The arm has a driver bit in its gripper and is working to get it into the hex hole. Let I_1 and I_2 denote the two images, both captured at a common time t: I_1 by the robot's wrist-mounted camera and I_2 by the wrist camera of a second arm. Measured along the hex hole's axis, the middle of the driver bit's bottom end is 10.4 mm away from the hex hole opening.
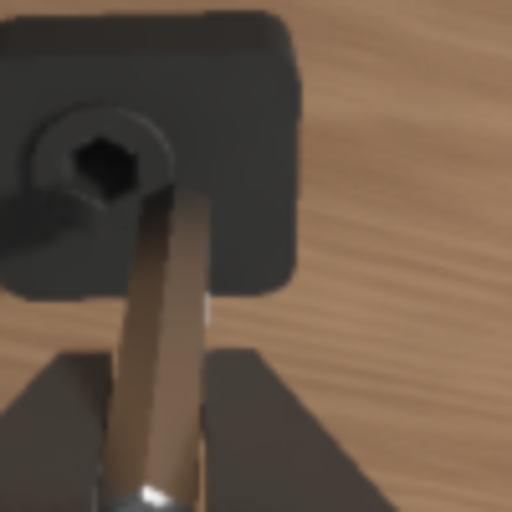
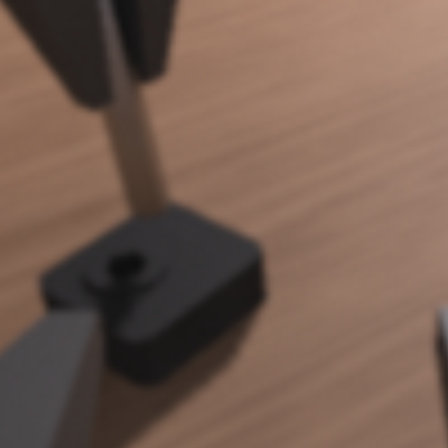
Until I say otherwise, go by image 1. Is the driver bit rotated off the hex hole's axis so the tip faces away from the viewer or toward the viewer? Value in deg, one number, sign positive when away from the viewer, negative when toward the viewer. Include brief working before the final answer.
If it were straight, the driver bit would be seen about 31° from end-on
It's seen about 28° from end-on
Its back end leans 31 - 28 = 3° toward the viewer, so its tip points away from the viewer
Final answer: 3
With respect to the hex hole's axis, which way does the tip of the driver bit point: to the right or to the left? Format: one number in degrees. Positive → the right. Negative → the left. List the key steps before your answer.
Tip at [176, 213]
50 mm back along its center line: [150, 483]
If it were straight, that would be at [176, 503]
The difference has a component of 27.4 px to the left
At about 11.39 px/mm, that's 27.4 / 11.39 = 2.4 mm
Its back end leans asin(2.4 / 50) = 3° that way, so its tip points to the right
Final answer: 3
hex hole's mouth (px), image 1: [102, 172]
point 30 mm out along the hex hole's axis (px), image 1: [87, 304]
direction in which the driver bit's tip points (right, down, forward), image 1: [0.02, -0.54, 0.84]
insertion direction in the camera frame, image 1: [-0.02, -0.58, 0.81]
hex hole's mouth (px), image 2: [125, 265]
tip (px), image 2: [150, 208]
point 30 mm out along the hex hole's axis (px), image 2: [101, 153]
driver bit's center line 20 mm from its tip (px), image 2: [130, 132]
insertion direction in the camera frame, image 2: [0.06, 0.78, 0.62]
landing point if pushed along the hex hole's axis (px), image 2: [157, 244]
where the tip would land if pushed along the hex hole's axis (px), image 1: [176, 172]
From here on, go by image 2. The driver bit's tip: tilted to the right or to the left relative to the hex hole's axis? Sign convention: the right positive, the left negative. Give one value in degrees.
4
